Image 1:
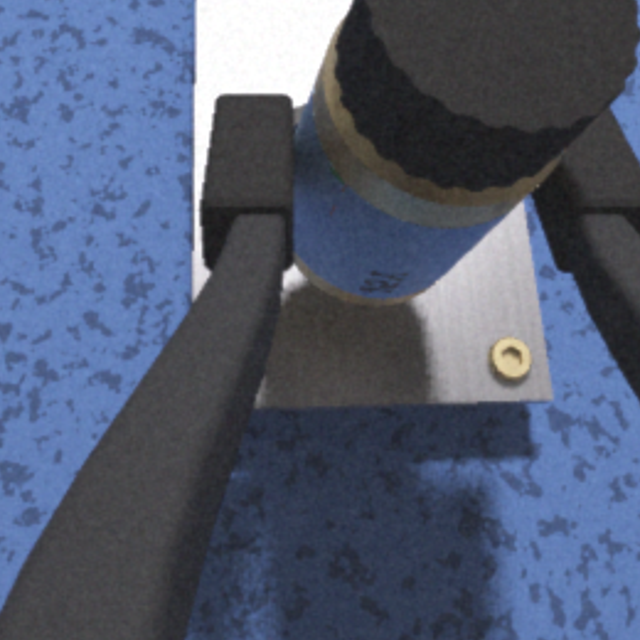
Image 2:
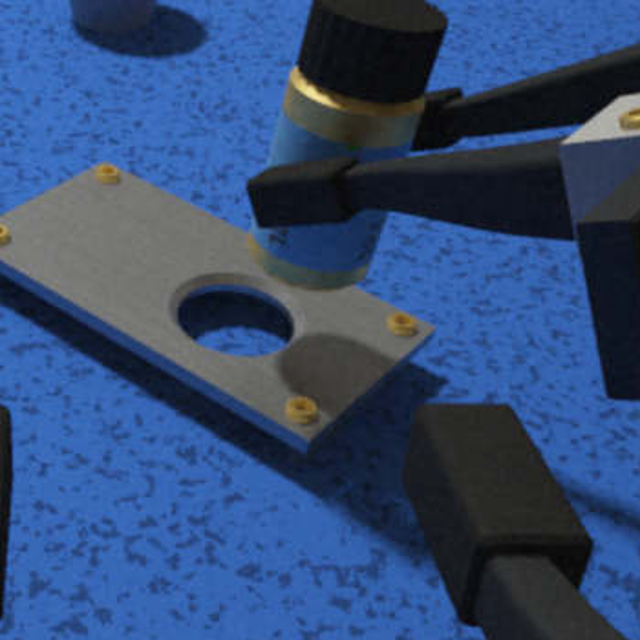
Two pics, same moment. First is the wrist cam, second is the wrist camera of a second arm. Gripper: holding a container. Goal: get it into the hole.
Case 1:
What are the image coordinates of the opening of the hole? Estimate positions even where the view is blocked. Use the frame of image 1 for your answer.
x=345, y=180
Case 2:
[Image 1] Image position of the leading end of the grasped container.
x=365, y=217
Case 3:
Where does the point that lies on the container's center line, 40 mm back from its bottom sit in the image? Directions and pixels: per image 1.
x=466, y=60
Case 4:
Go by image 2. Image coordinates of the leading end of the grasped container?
x=304, y=264
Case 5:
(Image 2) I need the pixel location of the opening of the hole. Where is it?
x=237, y=312
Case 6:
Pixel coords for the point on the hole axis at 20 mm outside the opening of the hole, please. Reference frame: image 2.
x=253, y=231
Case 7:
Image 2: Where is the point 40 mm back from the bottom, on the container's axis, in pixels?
x=364, y=62
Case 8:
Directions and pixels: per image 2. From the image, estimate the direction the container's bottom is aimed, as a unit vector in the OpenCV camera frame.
[-0.13, 0.77, 0.63]
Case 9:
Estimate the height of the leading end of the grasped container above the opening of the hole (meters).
0.0185 m
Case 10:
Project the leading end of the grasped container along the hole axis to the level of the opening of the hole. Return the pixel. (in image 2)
x=286, y=339
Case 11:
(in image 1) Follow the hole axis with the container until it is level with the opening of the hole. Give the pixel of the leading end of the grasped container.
x=349, y=260
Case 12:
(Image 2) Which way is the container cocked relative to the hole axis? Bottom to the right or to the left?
left
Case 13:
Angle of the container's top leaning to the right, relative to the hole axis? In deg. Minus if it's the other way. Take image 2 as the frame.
2
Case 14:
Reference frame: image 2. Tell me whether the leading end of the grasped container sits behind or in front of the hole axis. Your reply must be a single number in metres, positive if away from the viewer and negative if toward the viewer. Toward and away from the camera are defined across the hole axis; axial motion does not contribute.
-0.0057
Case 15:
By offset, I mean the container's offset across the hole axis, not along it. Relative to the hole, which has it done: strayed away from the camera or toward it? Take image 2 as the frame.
toward
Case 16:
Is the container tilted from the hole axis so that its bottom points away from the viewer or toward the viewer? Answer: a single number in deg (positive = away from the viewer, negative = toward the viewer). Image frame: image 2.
-5
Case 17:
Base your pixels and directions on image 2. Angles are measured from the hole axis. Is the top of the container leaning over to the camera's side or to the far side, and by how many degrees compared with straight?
To the far side, 5 degrees.
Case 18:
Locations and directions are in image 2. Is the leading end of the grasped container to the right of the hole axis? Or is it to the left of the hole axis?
right
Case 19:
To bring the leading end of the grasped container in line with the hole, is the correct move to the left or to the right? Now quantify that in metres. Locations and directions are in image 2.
left, 0.0110 m
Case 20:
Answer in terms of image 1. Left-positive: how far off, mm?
-4.1 mm
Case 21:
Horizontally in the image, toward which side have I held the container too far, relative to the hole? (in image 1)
The right.
